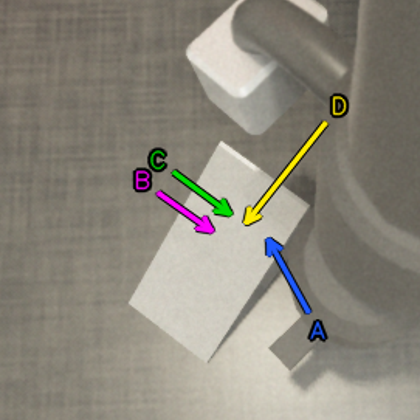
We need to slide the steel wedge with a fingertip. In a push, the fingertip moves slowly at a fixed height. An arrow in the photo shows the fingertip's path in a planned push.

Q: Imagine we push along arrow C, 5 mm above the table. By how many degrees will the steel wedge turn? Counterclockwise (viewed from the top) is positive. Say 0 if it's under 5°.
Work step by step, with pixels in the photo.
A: The push goes from (174, 172) to (229, 213).
In the photo, it goes mostly right.
The center of mass is at (231, 241). Projected to the push's height, it's at (234, 246).
The push's line passes above the center of mass.
Pushing right, above the center of mass, turns it clockwise.
Answer: -18
